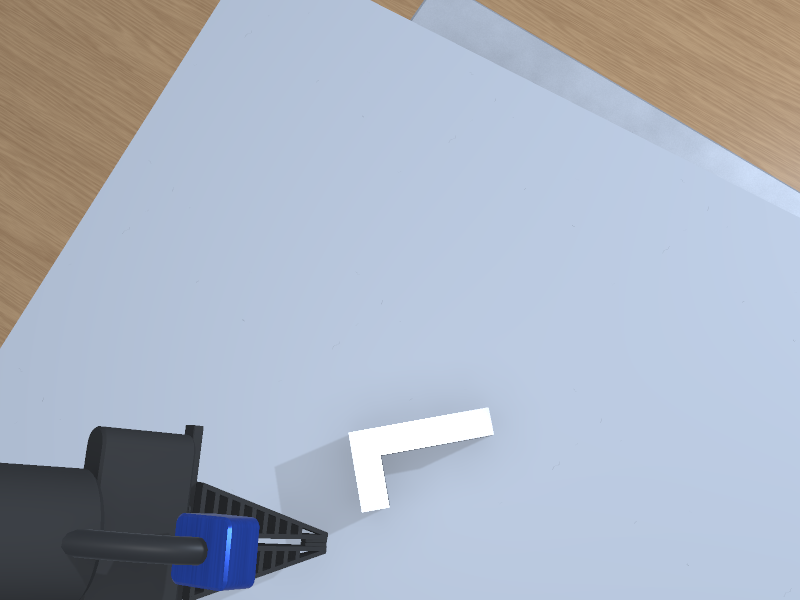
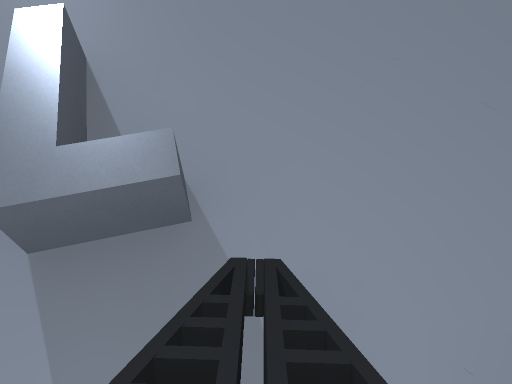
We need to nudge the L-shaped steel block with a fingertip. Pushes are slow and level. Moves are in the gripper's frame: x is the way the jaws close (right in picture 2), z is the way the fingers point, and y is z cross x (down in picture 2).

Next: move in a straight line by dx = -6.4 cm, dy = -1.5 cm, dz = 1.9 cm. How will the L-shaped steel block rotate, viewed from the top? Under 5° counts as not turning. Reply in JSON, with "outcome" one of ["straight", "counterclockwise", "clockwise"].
{"outcome": "clockwise"}

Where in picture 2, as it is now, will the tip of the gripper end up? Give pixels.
(37, 185)

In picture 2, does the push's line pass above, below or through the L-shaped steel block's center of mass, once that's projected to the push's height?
Below it

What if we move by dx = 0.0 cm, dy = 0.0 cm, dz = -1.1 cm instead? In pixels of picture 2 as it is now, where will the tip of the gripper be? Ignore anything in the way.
(254, 294)

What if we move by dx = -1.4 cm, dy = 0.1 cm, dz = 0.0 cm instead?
(202, 272)
